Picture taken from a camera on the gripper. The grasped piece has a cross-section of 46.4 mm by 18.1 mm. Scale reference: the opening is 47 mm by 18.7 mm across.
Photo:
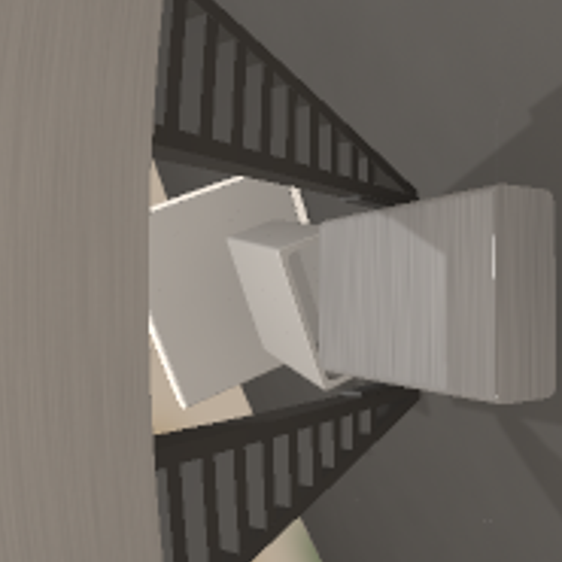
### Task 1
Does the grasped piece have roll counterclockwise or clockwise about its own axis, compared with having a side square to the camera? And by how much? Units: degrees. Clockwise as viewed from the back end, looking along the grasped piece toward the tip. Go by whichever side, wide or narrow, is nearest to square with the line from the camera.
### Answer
clockwise, 0.1 degrees
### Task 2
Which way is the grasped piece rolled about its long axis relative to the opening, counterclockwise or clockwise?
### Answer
clockwise
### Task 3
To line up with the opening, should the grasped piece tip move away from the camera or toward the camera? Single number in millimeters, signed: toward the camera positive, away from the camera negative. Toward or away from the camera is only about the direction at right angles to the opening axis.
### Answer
-5.4
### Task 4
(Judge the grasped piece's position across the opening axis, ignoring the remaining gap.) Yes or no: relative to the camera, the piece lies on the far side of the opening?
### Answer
No
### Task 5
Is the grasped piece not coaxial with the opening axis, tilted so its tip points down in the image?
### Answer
yes
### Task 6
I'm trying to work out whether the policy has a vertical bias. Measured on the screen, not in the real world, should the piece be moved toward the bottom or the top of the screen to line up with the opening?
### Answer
Bottom
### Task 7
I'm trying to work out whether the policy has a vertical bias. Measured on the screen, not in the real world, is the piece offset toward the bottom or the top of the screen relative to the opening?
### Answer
Top
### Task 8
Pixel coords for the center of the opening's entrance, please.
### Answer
(331, 310)
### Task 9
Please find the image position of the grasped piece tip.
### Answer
(344, 296)
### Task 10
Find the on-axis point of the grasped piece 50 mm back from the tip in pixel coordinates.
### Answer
(439, 295)
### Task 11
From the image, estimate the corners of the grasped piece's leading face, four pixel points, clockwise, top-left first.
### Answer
(318, 220), (369, 223), (370, 368), (319, 371)
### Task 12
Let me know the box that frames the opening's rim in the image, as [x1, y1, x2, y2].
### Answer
[285, 235, 374, 382]
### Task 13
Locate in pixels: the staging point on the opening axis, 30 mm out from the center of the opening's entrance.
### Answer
(371, 326)
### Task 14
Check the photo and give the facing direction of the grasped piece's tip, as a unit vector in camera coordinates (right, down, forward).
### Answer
[-0.56, 0.03, 0.83]
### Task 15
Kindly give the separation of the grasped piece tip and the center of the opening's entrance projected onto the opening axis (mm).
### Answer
16.8 mm
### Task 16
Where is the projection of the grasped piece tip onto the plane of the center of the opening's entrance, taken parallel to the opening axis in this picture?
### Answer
(324, 289)
